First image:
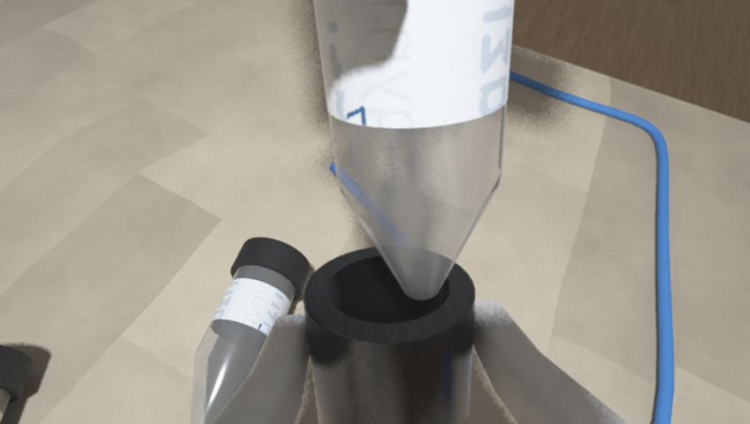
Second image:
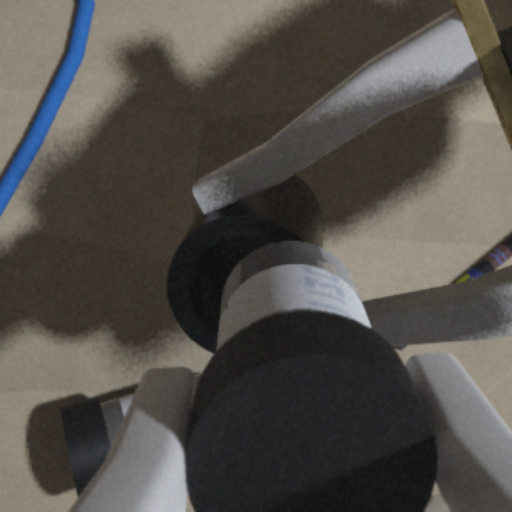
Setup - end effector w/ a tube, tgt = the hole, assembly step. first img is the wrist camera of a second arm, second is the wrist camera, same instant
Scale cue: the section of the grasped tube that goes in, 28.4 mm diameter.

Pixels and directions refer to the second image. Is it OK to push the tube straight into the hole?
Not yet. Tilt the tube's tail end 6° left, pivoting on its tip. Shift the tube 8.2 mm left and 13.3 mm farther from the camera. Then slide it straight in.
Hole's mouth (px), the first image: [388, 285]
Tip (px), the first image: [421, 288]
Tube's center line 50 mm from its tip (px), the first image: [412, 24]
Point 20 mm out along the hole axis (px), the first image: [385, 208]
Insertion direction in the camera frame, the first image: [0.04, 0.92, 0.40]
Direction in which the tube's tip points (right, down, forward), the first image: [0.08, 0.87, 0.49]
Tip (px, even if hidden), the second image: [283, 261]
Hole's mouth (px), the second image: [244, 290]
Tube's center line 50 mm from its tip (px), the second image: [297, 364]
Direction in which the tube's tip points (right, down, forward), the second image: [-0.05, -0.24, 0.97]
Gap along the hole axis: 8.1 mm
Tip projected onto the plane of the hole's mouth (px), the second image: [285, 250]
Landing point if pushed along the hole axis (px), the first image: [421, 321]
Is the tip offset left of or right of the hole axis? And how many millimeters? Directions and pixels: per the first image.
Right, 7.2 mm
